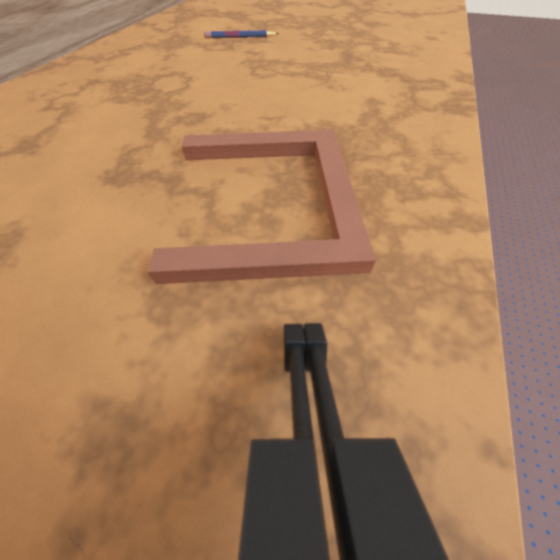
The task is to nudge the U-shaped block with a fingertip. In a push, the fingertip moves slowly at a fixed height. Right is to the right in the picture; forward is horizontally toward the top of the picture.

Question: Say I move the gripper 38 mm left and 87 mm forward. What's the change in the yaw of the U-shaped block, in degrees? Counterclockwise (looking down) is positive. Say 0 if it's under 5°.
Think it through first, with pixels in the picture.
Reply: The push goes from (302, 337) to (238, 212).
In the picture, it goes mostly up.
The center of mass is at (284, 191).
The push's line passes left of the center of mass.
Pushing up, left of the center of mass, turns it clockwise.
Answer: -15
